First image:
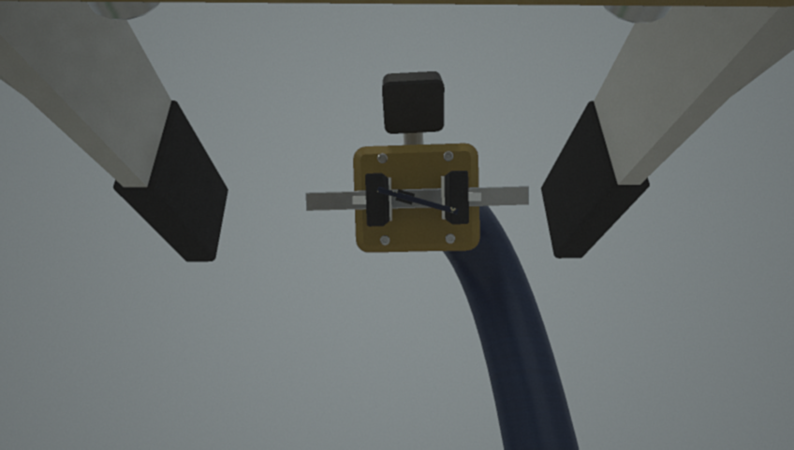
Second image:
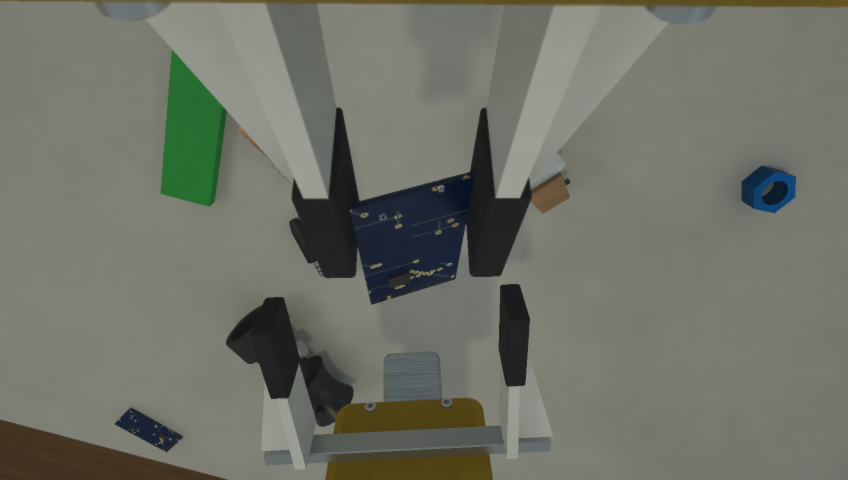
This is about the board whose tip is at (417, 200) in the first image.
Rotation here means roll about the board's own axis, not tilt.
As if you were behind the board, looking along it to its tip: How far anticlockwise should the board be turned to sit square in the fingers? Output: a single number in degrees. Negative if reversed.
-17
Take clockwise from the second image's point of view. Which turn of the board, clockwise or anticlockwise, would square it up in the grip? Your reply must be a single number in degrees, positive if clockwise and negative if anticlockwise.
17
